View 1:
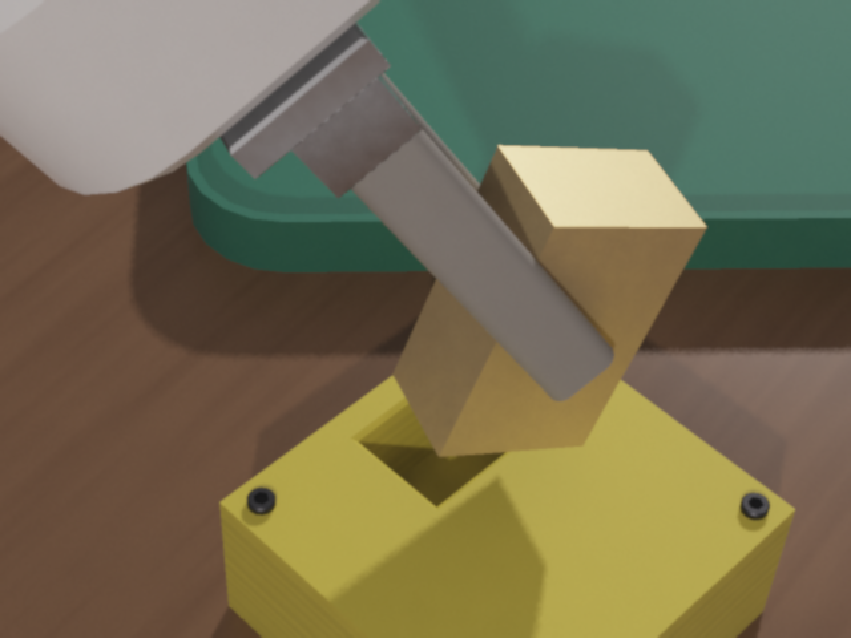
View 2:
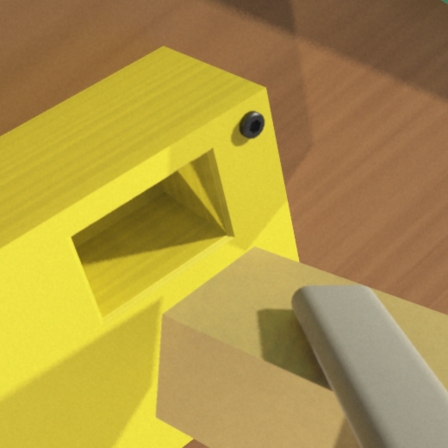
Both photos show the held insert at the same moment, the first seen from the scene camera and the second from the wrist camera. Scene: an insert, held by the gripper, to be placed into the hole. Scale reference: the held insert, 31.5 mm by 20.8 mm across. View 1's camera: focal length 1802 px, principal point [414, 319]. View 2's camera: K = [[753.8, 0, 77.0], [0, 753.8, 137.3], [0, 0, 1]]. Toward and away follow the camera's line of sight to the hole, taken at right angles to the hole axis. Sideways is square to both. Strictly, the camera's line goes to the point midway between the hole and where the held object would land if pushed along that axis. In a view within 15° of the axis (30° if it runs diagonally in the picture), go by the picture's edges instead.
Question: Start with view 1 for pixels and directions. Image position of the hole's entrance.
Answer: [456, 425]
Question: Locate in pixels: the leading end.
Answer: [488, 410]
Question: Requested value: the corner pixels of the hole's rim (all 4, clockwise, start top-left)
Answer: [357, 438], [473, 351], [552, 412], [436, 504]
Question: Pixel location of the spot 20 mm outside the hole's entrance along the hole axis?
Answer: [461, 358]
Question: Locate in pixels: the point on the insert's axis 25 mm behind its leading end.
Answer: [540, 309]
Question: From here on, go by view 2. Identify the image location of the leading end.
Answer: [207, 327]
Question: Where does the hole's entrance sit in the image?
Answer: [157, 237]
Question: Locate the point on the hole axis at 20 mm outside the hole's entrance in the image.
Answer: [222, 288]
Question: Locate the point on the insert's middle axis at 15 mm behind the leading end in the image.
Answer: [283, 360]
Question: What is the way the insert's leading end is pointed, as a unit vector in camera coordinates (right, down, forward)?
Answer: [-0.76, -0.23, 0.61]
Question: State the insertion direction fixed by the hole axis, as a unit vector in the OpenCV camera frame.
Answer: [-0.48, -0.33, 0.81]
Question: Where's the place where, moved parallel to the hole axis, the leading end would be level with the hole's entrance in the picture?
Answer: [157, 283]
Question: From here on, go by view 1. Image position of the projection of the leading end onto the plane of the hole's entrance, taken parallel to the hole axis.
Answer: [483, 464]
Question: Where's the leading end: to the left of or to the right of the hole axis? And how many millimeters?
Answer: 5.8 mm right
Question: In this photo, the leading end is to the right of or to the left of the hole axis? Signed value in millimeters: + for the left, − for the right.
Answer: -5.8
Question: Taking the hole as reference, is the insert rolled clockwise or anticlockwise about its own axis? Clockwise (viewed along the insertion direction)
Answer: Clockwise
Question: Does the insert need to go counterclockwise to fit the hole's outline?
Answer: Yes
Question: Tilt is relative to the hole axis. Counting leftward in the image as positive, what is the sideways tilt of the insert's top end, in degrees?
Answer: -17°
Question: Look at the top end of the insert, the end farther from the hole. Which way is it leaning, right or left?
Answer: Right
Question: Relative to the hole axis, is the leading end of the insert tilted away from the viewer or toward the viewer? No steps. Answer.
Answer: Toward
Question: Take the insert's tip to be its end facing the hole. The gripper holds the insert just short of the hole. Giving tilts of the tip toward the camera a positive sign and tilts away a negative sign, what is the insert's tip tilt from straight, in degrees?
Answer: +11°
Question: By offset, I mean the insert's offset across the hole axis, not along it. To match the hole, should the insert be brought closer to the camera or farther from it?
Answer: Farther
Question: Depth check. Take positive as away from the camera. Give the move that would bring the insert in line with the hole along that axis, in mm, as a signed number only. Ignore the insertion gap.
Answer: +8.9
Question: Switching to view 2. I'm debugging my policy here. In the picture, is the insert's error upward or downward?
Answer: Downward
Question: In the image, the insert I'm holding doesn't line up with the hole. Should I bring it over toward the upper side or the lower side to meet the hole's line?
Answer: upper
